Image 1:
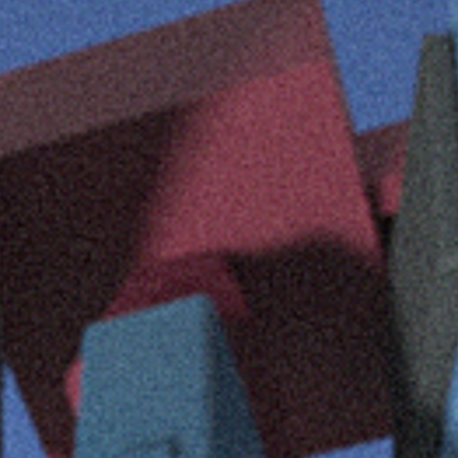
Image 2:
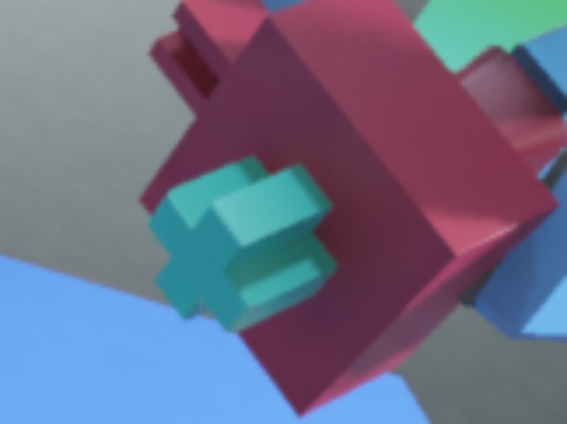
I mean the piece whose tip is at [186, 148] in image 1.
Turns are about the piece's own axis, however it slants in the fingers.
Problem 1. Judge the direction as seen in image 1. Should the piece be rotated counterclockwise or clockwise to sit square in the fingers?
Clockwise
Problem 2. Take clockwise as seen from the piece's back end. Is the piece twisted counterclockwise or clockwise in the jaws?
Counterclockwise
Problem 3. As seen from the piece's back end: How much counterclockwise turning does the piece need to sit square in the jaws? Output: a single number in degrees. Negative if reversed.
-16
